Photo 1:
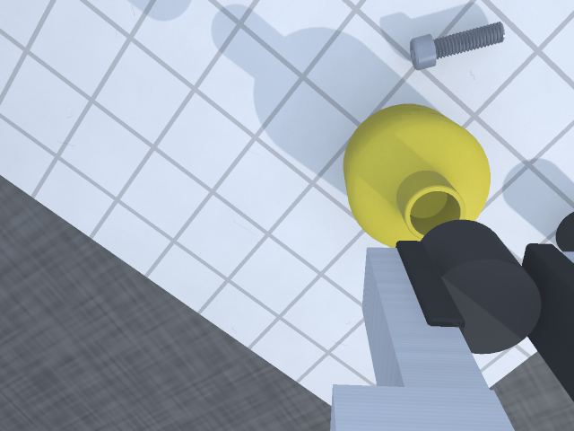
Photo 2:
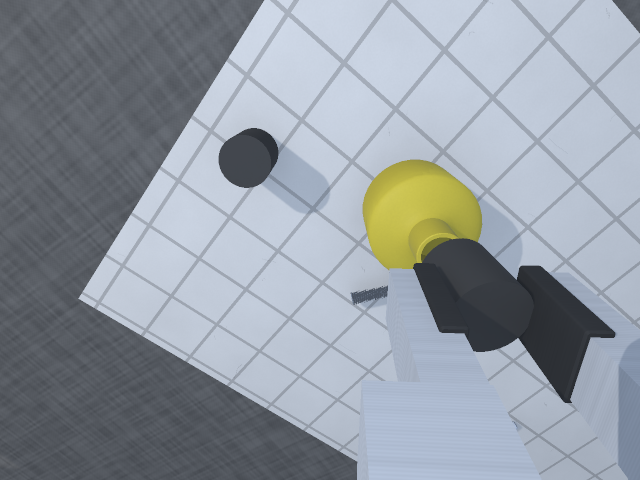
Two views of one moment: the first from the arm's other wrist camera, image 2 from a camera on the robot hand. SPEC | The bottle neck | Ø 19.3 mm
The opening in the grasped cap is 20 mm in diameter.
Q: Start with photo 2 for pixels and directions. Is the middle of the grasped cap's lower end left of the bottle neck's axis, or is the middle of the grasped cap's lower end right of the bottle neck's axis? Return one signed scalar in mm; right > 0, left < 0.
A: -2.0
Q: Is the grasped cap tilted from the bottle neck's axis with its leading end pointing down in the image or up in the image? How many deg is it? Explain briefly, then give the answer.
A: Leading end at (454, 269)
20 mm back along its center line: (480, 304)
If it were straight, that would be at (475, 301)
The difference has a component of 2.7 px down in the image
At about 2.99 px/mm, that's 2.7 / 2.99 = 0.9 mm
Its tail end leans asin(0.9 / 20) = 3° that way, so its leading end points up in the image
Final answer: 3° up
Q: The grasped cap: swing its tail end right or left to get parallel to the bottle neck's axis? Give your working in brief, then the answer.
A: Leading end at (454, 269)
20 mm back along its center line: (480, 304)
If it were straight, that would be at (475, 301)
The difference has a component of 5.3 px right
At about 3.47 px/mm, that's 5.3 / 3.47 = 1.5 mm
Its tail end leans asin(1.5 / 20) = 4° that way, so its leading end points left
Final answer: Left
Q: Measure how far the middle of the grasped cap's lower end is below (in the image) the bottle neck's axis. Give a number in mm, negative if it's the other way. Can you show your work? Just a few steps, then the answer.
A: Leading end at (454, 269), bottle neck at (440, 255)
Gap along the axis ≈ 21.8 mm
Pushed straight on, it lands at (437, 243)
Its miss has a component of 11.6 px up in the image
Scale that way ≈ 2.32 px/mm
Offset = 11.6 / 2.32 = 5.0 mm
Final answer: -5.0
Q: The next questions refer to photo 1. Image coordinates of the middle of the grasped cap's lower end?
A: (458, 259)
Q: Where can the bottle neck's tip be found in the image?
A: (435, 214)
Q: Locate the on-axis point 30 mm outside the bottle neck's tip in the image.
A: (462, 256)
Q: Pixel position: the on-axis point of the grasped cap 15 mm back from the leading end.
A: (471, 284)
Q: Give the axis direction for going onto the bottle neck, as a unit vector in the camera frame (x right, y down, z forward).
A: [0.08, -0.36, 0.93]
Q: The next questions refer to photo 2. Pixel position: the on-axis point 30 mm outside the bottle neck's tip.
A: (466, 295)
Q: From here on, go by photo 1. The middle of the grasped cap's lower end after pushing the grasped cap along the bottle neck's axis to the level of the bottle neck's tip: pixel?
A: (439, 229)
